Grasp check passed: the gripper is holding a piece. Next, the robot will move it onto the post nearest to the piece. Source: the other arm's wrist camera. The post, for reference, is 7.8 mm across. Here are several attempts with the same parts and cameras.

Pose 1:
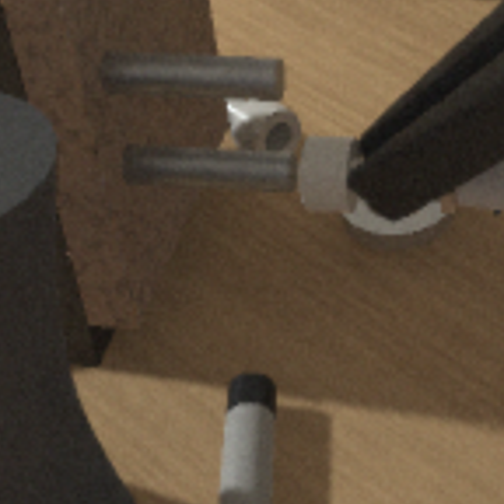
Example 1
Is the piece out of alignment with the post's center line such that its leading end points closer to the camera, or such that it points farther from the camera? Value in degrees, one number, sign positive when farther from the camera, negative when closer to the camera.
0
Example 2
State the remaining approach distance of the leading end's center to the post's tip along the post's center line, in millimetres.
2.9 mm

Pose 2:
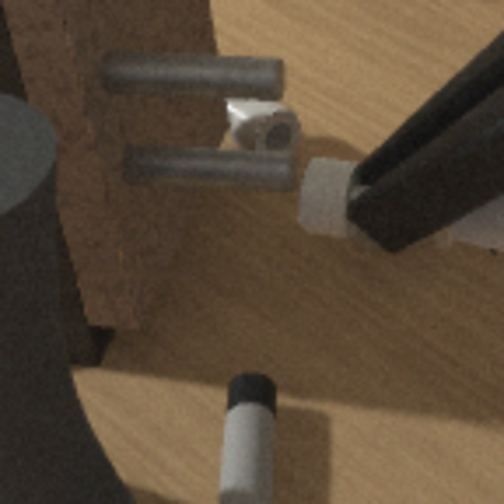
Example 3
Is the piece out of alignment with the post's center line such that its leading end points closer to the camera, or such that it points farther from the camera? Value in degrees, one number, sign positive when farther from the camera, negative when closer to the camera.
+4
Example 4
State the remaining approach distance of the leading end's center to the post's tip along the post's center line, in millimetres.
3.5 mm

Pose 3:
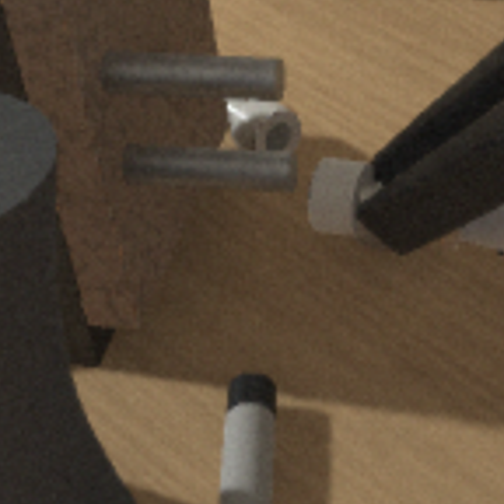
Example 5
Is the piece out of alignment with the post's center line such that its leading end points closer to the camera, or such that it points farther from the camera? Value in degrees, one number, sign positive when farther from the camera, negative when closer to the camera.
+7
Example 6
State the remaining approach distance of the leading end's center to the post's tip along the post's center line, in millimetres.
5.0 mm
